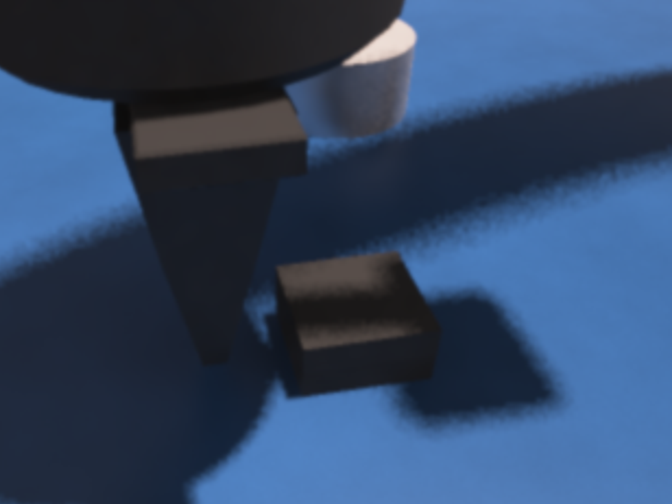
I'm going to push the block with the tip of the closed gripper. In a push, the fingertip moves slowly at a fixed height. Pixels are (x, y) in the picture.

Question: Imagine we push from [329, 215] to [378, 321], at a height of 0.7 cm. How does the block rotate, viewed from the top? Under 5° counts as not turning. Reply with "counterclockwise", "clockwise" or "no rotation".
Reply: clockwise

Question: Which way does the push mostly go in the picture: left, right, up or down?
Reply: down
